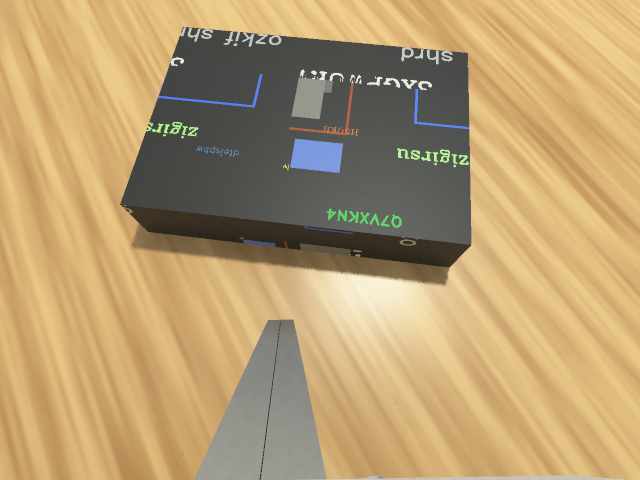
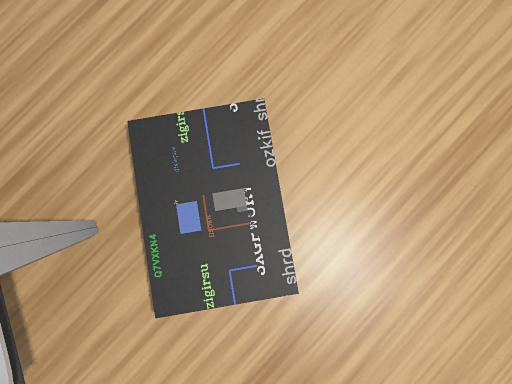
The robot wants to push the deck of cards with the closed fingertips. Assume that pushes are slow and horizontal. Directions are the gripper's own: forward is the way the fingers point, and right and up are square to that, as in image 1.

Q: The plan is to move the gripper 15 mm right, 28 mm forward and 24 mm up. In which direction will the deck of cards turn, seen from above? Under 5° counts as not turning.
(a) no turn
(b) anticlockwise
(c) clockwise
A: b

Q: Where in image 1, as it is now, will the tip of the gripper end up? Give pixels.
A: (333, 206)

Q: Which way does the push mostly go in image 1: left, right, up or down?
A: up

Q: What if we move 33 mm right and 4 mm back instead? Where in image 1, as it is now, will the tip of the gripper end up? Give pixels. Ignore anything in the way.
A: (411, 342)

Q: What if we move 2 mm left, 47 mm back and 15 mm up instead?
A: (239, 470)
